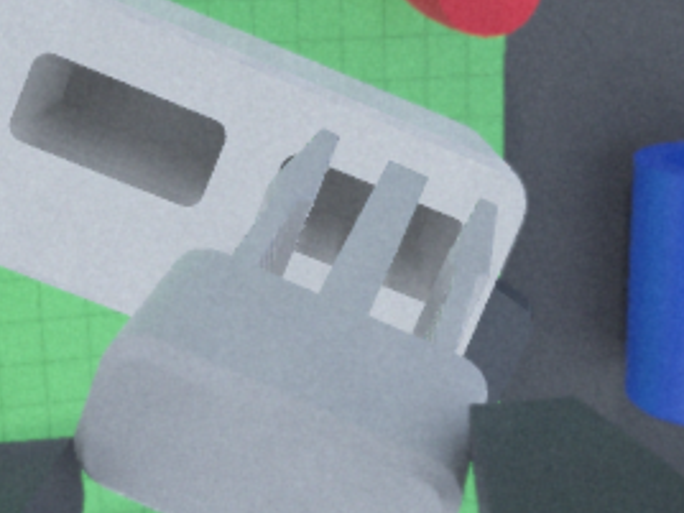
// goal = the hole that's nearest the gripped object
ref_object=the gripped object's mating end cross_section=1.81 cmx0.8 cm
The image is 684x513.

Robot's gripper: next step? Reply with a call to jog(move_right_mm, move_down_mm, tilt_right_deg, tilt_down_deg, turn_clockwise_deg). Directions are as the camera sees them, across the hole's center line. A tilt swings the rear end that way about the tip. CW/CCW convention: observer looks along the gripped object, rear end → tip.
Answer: jog(-2.1, 4.9, 13, -12, 1)

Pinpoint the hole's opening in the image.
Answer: (362, 229)

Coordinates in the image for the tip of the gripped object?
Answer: (393, 206)

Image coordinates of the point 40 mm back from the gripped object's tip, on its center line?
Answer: (270, 460)

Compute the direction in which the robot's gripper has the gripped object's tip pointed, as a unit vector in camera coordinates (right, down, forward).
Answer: [0.15, -0.36, 0.92]

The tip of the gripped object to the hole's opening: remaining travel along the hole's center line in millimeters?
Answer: Hard to tell from nearly end-on: about 6 to 20 mm. A look from the side would help.

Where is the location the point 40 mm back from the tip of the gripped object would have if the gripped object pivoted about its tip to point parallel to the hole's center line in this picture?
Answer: (431, 328)

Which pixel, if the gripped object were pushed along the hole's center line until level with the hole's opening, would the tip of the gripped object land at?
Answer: (384, 178)

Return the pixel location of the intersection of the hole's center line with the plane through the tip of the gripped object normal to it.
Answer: (368, 263)

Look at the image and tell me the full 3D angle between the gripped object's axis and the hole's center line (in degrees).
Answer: 18.1°
